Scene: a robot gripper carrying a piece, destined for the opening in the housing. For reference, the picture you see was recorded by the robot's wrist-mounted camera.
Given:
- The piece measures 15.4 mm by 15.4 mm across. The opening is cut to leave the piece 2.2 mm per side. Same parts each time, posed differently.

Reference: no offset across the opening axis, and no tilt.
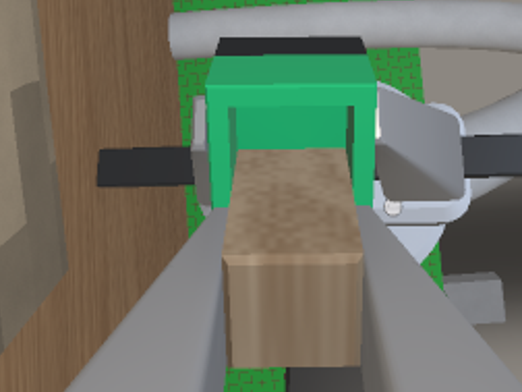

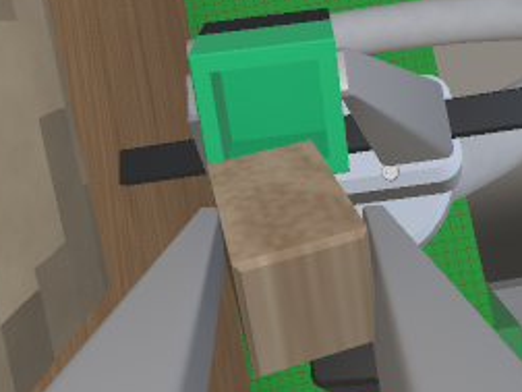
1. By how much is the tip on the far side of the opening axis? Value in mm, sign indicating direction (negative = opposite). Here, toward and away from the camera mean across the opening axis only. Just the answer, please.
1.8

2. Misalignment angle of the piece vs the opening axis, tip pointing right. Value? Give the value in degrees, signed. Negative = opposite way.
-13.5

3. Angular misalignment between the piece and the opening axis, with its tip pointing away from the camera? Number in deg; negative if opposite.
1.8

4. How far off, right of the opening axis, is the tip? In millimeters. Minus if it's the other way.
0.4

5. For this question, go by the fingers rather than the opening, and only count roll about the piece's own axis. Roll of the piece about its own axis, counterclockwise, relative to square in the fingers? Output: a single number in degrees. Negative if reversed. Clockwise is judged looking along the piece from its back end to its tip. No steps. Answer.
7.8

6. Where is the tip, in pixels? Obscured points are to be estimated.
(266, 196)

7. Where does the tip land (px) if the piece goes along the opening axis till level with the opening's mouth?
(272, 125)

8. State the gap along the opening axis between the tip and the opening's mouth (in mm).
25.5 mm

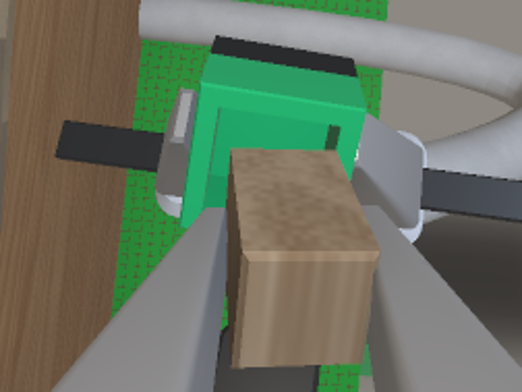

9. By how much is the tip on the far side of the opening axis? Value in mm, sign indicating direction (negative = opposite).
-2.1

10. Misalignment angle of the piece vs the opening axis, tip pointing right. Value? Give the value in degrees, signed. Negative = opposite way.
-7.9

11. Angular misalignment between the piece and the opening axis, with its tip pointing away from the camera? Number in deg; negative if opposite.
1.0

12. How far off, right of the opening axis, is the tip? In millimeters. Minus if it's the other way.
1.5

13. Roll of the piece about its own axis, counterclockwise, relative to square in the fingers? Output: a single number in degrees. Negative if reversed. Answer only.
-6.4

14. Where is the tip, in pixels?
(278, 194)

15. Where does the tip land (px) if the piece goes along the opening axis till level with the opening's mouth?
(279, 160)

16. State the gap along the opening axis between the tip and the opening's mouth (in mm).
10.0 mm

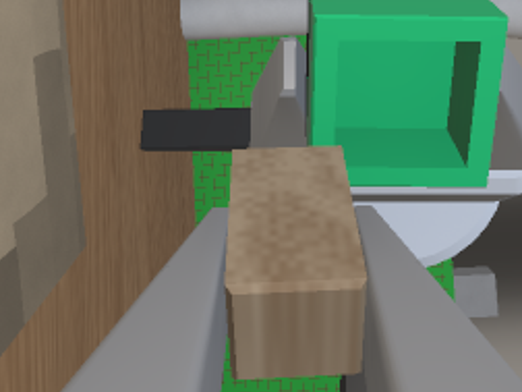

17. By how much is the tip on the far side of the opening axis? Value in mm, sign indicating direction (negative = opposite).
9.1

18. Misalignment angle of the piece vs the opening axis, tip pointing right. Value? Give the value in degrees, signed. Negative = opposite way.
-1.0

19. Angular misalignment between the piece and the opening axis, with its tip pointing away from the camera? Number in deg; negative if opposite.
-8.3

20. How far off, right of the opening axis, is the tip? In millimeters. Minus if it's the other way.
-18.8

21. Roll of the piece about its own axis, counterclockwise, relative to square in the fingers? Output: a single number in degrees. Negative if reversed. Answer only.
-0.2

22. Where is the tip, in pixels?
(287, 186)

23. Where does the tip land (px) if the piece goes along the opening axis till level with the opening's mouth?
(287, 181)

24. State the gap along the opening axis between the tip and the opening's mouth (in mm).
1.4 mm
